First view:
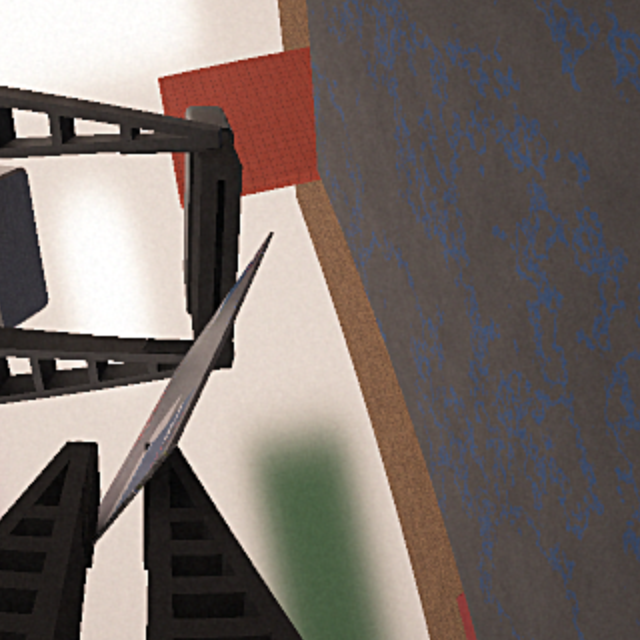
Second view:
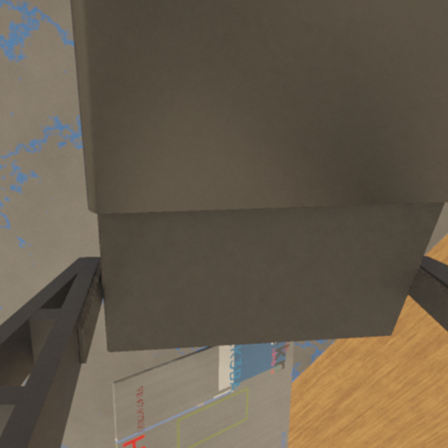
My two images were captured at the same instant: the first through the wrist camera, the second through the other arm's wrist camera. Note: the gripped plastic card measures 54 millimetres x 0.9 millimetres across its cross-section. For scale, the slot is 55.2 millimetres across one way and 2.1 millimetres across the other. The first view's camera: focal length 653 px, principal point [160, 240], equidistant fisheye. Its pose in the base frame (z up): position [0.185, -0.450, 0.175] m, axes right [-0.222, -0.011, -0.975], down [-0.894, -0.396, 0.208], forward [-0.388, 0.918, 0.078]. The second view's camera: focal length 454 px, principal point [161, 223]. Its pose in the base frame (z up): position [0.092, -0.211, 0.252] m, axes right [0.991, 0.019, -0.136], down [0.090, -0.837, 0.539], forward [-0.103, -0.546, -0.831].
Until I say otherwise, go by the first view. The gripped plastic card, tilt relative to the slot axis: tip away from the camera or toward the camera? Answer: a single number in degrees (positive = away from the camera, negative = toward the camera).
4.1
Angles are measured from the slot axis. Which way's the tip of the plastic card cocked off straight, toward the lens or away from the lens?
Away
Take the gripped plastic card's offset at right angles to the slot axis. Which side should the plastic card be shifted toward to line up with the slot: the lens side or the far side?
the lens side
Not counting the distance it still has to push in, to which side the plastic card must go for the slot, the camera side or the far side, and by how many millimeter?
To the camera side, 7 mm.
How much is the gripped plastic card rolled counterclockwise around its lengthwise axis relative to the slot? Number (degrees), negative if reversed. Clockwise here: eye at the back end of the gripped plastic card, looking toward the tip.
-27.7
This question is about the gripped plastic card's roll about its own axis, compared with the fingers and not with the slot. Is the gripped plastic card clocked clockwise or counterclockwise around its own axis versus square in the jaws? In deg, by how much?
Clockwise, 27.8°
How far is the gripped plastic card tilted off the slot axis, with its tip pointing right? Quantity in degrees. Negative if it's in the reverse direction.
17.8
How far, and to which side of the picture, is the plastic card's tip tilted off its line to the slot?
17.8° to the right
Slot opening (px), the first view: [217, 274]
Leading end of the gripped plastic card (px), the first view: [221, 307]
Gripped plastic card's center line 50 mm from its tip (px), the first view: [165, 413]
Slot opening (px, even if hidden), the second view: [247, 325]
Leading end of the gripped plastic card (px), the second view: [215, 344]
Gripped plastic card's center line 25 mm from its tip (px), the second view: [214, 434]
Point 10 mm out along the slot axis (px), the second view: [242, 355]
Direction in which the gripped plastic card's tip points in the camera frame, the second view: [-0.02, -0.97, -0.25]
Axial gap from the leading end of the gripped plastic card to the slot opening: 6 mm
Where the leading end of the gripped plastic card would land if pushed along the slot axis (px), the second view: [217, 325]
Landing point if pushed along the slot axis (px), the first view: [219, 296]
